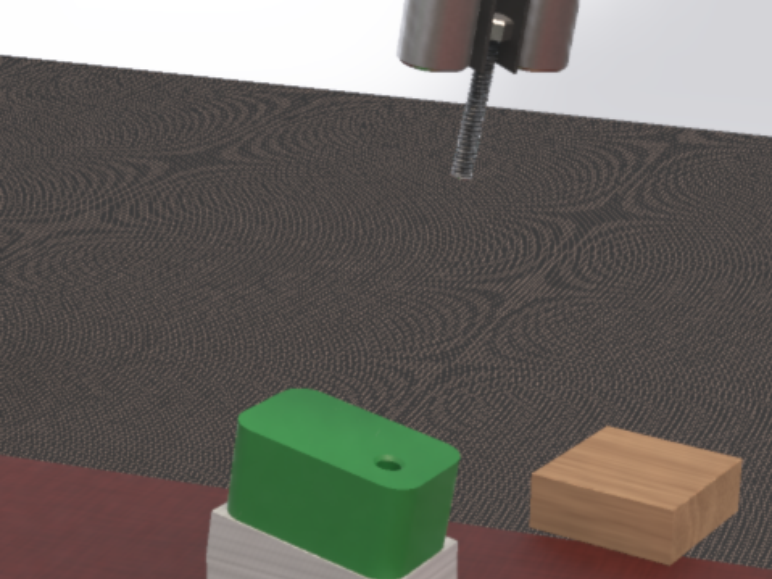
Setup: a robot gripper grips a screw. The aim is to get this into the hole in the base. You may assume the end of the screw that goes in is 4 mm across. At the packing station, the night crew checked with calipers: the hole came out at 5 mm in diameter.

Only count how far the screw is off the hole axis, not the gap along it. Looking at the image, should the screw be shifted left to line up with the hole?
Yes
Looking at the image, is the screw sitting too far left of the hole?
No
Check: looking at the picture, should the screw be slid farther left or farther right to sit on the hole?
Farther left
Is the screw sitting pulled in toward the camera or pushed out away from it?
Pulled in toward the camera, 2 mm.
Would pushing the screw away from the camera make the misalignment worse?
No
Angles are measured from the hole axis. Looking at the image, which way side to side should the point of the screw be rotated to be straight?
Right
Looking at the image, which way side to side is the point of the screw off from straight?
Left
